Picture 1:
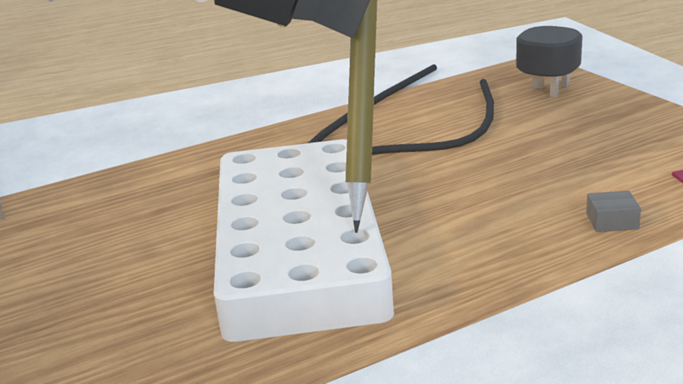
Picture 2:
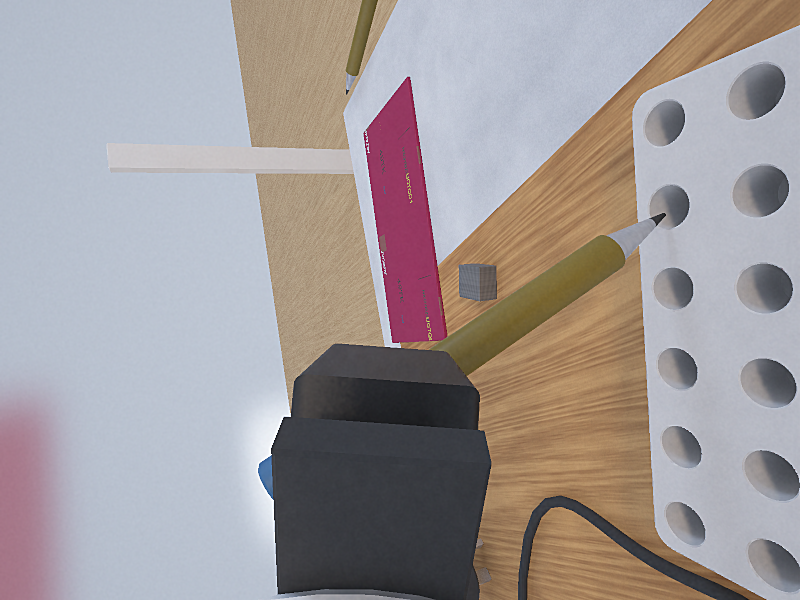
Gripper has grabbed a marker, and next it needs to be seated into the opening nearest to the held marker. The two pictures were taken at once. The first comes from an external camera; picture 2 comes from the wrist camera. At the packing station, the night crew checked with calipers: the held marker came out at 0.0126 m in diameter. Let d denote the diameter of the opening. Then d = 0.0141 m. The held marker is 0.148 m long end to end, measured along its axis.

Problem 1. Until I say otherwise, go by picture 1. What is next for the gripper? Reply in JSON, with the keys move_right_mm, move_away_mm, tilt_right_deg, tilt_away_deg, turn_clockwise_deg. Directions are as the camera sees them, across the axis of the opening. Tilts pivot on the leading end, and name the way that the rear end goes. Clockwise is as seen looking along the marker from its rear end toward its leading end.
{"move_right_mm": -0.8, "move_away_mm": -2.3, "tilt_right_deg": -7, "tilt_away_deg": -27, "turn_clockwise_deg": 0}
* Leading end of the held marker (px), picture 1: (356, 232)
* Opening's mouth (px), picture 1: (354, 236)
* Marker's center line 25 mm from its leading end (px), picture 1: (358, 181)
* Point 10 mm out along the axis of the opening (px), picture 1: (353, 218)
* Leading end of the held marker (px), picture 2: (664, 214)
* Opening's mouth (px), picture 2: (667, 207)
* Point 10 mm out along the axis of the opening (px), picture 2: (646, 207)
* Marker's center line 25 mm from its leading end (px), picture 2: (608, 252)
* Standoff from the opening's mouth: 0 mm
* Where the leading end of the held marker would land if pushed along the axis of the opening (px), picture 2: (665, 214)
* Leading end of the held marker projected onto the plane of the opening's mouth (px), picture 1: (356, 233)
